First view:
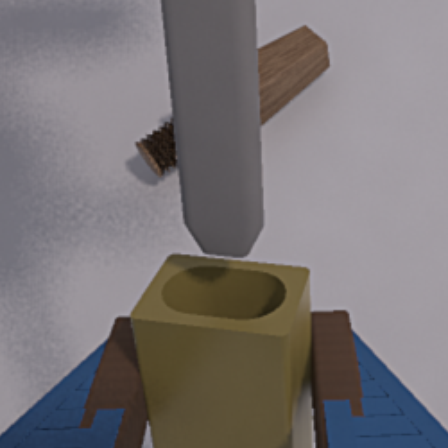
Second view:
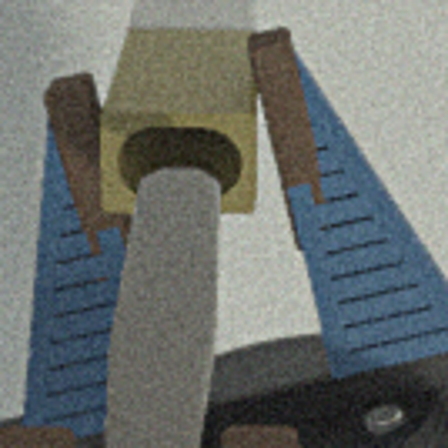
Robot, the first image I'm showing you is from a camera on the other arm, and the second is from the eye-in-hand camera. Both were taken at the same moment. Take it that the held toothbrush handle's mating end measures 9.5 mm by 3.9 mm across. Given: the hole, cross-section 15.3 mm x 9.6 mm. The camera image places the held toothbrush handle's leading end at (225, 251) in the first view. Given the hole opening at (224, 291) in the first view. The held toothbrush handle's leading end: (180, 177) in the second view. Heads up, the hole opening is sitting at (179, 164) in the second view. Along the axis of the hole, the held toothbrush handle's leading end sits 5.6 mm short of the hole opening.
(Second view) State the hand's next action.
It's lined up and straight, so slide it straight in.
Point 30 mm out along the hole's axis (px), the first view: (203, 54)
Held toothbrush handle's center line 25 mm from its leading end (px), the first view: (211, 47)
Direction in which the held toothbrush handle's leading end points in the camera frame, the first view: [-0.02, 0.88, 0.48]
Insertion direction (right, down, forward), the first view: [-0.01, 0.88, 0.48]
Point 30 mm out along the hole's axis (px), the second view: (164, 274)
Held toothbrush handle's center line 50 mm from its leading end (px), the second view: (156, 404)
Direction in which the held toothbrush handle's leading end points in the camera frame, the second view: [-0.08, -0.38, 0.92]
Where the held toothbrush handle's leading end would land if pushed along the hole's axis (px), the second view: (183, 159)
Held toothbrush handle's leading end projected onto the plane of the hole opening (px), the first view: (229, 288)
